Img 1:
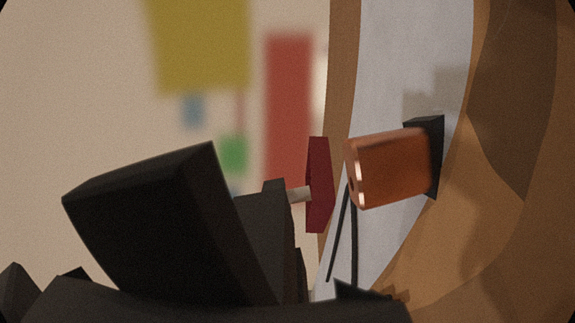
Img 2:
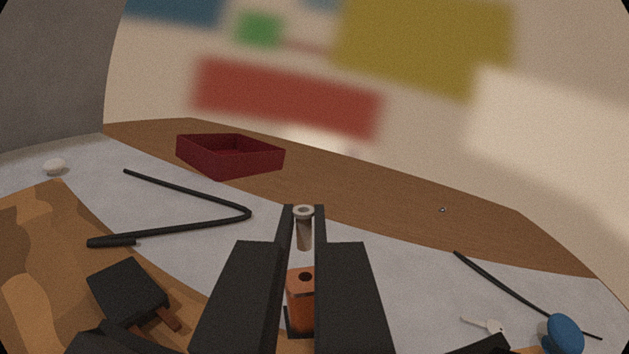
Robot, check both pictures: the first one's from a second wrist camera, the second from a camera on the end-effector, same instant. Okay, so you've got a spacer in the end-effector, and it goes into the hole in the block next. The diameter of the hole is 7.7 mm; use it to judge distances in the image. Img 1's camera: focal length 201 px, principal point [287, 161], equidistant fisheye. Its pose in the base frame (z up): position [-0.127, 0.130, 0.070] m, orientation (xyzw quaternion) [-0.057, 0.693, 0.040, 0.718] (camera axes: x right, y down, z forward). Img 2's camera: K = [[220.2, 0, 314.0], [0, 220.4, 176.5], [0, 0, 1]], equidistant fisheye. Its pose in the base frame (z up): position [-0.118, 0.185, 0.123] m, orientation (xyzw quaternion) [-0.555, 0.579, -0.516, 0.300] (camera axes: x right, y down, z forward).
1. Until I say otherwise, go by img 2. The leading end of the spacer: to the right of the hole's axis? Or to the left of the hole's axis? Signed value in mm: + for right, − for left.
0.0
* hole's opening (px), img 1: [351, 184]
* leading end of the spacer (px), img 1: [310, 192]
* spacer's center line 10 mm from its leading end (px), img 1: [290, 196]
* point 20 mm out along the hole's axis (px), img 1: [311, 192]
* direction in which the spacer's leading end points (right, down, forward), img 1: [0.98, -0.20, -0.07]
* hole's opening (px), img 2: [305, 276]
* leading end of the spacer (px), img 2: [304, 246]
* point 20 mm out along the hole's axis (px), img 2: [304, 248]
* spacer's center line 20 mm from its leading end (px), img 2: [303, 210]
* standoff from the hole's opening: 20.6 mm
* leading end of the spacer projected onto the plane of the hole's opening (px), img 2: [305, 276]
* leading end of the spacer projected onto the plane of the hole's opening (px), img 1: [351, 184]
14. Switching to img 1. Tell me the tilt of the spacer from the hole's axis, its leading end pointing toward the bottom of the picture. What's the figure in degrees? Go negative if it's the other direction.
0
